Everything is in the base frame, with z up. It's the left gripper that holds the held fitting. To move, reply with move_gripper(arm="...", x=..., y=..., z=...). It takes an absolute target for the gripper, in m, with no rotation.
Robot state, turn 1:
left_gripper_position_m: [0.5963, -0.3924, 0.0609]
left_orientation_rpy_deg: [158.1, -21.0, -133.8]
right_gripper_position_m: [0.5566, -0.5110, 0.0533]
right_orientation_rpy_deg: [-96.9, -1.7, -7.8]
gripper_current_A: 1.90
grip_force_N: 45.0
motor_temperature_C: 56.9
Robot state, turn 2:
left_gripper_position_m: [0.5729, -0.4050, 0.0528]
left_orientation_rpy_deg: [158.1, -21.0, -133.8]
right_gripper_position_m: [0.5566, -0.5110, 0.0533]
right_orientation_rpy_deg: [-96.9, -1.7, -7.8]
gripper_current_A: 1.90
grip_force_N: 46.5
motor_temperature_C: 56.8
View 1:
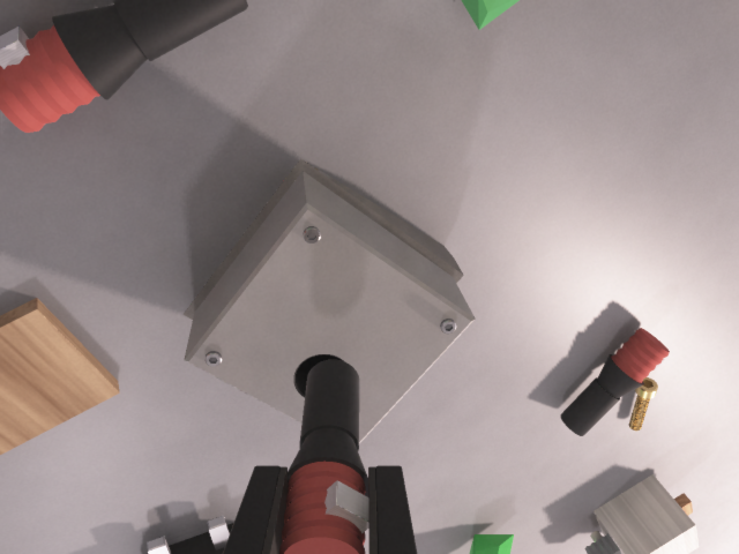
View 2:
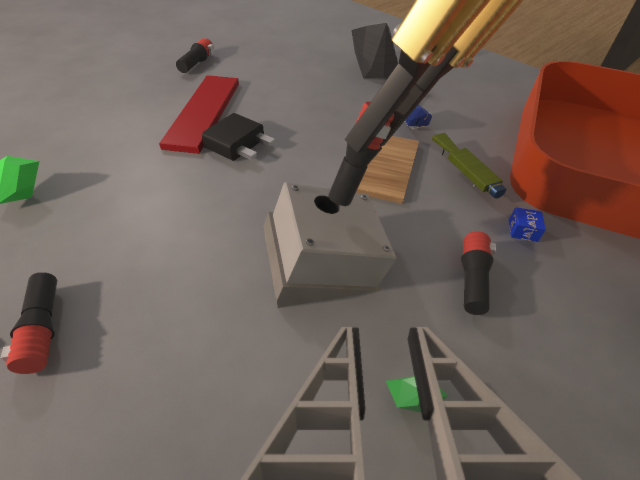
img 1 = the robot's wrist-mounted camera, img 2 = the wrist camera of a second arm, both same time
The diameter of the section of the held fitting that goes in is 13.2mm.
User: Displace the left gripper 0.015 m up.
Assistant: move_gripper(arm="left", x=0.5729, y=-0.4050, z=0.0678)
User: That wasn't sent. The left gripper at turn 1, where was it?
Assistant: [0.5963, -0.3924, 0.0609]
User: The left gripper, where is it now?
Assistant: [0.5729, -0.4050, 0.0528]
